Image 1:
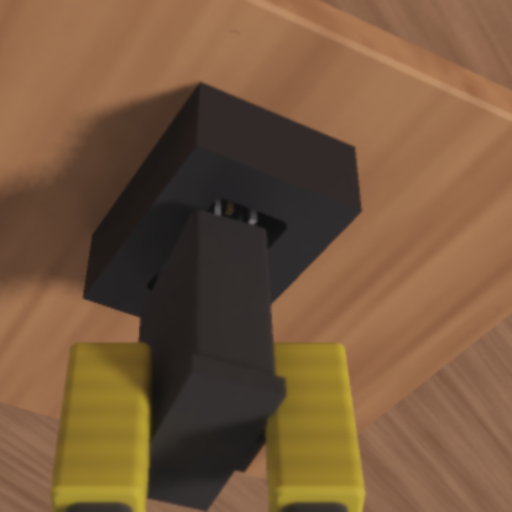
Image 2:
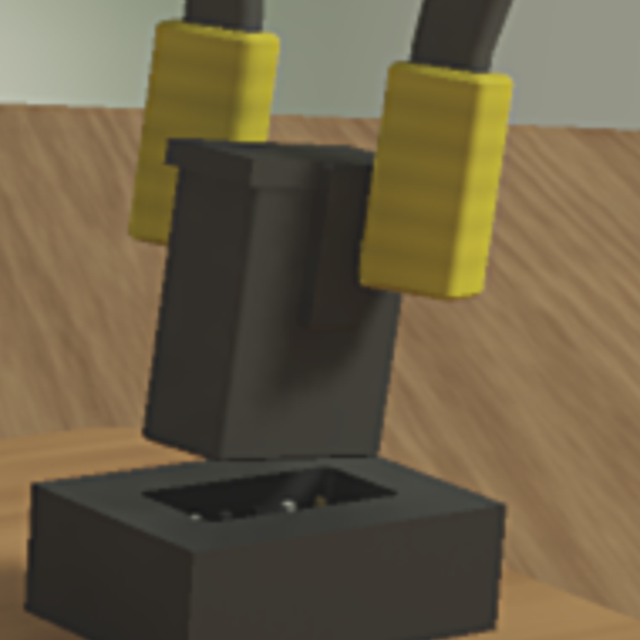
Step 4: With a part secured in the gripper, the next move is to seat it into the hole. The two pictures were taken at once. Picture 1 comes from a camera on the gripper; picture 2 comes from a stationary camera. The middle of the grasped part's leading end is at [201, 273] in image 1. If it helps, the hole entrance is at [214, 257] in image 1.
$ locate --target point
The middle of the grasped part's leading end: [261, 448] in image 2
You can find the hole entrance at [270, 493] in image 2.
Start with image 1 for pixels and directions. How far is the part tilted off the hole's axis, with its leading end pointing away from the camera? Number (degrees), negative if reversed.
6.4

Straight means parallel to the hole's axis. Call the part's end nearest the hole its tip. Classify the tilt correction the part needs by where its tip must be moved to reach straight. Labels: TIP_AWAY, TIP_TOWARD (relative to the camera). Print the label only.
TIP_TOWARD

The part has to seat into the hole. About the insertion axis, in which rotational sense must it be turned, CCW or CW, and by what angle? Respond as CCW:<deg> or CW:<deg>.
CW:6.6

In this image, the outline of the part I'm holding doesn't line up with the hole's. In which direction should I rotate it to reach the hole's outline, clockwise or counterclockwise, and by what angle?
Clockwise, 6.6°.

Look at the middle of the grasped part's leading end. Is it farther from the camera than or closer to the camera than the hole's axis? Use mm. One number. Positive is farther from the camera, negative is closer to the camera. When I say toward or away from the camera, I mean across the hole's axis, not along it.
-1.0

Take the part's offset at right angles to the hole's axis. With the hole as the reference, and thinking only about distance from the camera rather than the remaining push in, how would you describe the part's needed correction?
Further from the camera

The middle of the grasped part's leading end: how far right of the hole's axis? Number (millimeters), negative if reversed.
-1.5

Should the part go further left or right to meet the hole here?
right

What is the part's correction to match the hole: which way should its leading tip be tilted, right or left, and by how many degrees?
Right, 1.7 degrees

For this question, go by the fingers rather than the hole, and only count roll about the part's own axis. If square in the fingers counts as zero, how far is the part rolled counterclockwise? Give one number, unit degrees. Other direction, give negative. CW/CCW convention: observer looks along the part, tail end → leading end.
-21.4

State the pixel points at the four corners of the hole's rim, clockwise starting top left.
[218, 196], [291, 224], [211, 311], [143, 288]

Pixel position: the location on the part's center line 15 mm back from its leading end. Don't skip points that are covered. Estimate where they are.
[200, 382]

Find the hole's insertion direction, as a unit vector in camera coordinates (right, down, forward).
[0.03, -0.69, 0.72]

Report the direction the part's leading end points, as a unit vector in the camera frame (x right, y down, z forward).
[0.00, -0.61, 0.80]

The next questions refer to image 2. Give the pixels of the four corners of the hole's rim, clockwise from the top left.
[134, 492], [329, 465], [404, 494], [208, 523]

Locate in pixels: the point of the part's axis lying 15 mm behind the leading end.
[289, 251]

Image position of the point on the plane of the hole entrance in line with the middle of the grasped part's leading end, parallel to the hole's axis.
[258, 487]

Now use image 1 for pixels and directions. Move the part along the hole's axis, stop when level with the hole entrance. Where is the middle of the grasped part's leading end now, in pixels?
[202, 251]
